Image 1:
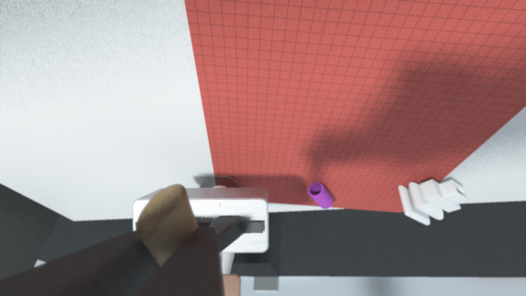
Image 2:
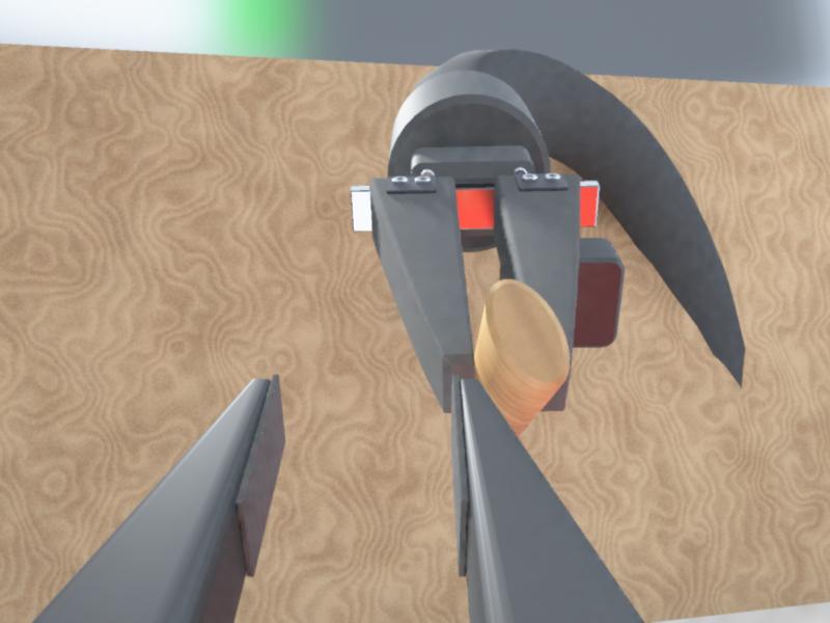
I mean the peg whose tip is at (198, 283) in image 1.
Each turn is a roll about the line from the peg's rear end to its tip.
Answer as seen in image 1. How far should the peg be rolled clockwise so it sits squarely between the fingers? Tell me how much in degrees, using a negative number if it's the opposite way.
-25

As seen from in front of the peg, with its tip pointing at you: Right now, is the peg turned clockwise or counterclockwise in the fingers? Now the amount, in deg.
25° counterclockwise

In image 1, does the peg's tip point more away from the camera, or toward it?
Away

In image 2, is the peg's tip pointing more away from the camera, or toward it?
Toward
